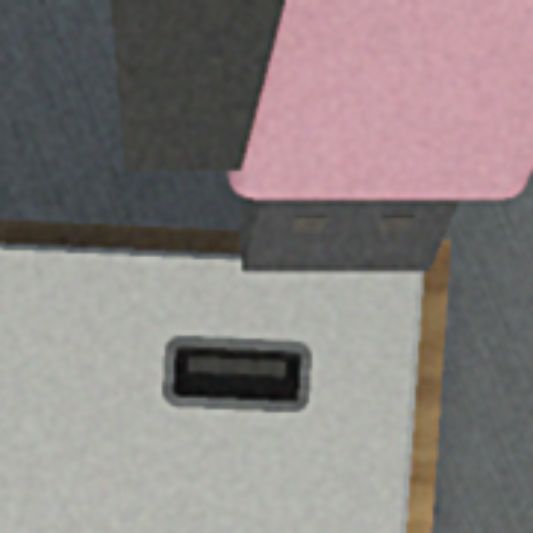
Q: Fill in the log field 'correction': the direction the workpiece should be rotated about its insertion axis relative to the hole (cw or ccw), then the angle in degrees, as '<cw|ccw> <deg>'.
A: cw 3
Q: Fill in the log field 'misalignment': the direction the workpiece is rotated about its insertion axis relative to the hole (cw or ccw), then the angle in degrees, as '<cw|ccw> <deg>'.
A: ccw 3
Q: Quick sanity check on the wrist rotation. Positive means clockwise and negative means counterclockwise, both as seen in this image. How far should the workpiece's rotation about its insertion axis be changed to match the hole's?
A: 3°
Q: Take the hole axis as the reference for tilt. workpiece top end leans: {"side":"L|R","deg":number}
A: {"side":"R","deg":2}
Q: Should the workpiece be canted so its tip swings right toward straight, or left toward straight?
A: Right
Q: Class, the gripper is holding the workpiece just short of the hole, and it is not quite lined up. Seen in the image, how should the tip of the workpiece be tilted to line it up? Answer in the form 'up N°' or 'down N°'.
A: up 21°
